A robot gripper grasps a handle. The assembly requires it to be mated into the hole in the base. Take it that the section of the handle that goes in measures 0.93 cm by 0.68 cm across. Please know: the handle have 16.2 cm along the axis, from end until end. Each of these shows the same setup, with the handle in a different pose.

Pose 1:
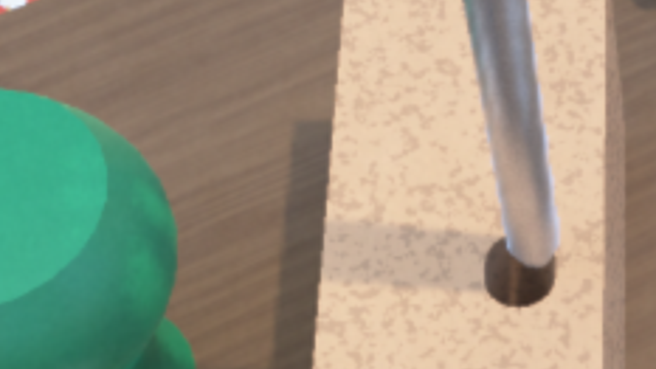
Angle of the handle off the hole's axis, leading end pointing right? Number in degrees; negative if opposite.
-1

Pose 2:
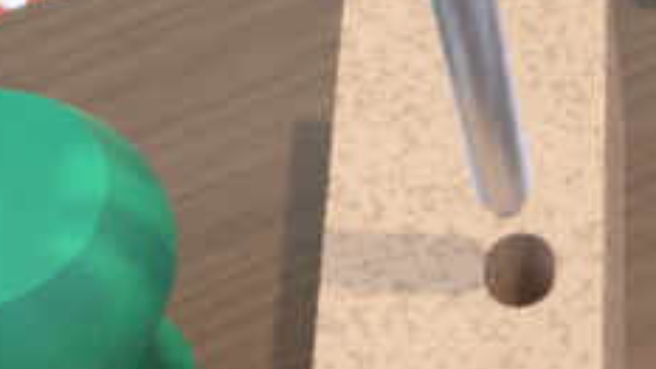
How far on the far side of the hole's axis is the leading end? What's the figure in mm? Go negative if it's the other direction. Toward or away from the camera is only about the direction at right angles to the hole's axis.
0.0
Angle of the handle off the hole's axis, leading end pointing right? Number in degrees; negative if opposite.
0

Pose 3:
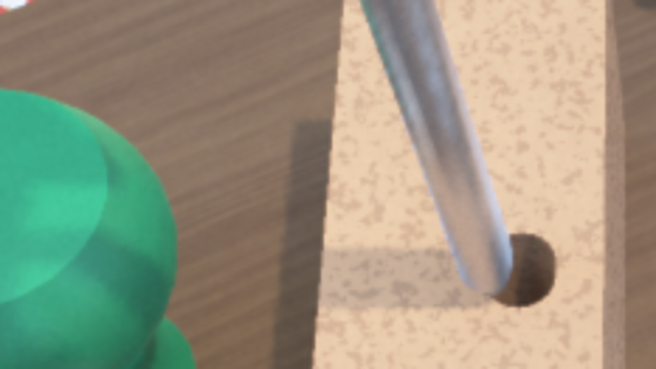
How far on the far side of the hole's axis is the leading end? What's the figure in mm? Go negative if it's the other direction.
-0.5
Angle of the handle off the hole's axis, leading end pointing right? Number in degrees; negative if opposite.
3

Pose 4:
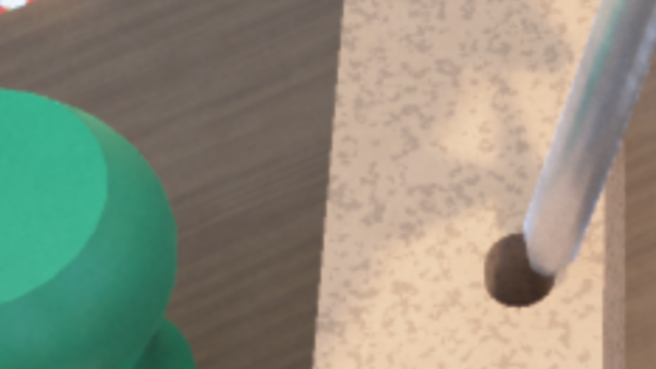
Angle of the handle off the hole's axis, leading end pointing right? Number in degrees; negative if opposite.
-20

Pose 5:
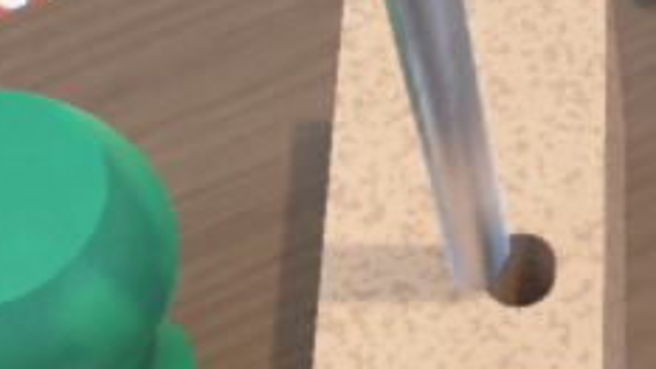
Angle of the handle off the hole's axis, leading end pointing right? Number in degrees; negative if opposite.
-1

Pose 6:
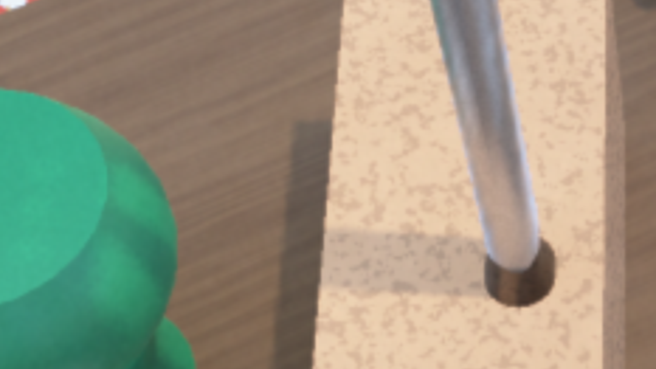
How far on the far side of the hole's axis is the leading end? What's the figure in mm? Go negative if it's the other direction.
0.0
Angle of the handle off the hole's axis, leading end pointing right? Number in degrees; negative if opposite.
0

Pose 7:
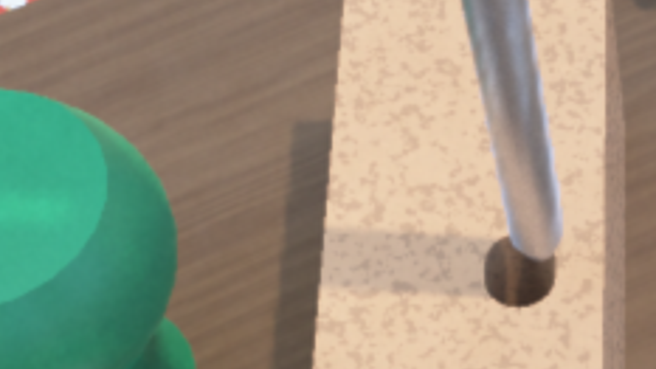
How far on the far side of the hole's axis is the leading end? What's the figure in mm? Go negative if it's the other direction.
-0.9
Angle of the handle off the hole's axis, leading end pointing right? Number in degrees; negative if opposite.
0

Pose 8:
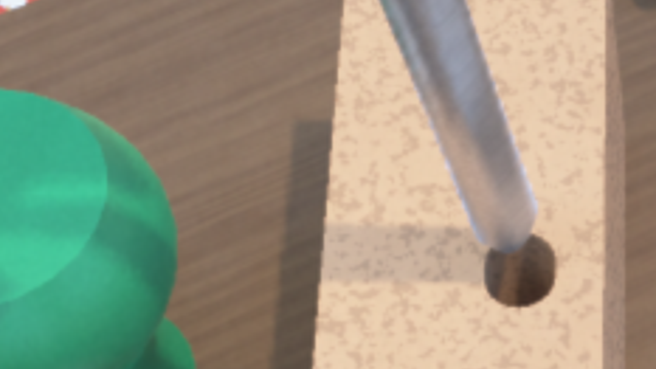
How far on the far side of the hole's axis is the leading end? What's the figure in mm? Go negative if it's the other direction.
2.2
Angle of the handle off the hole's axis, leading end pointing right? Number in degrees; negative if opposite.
5
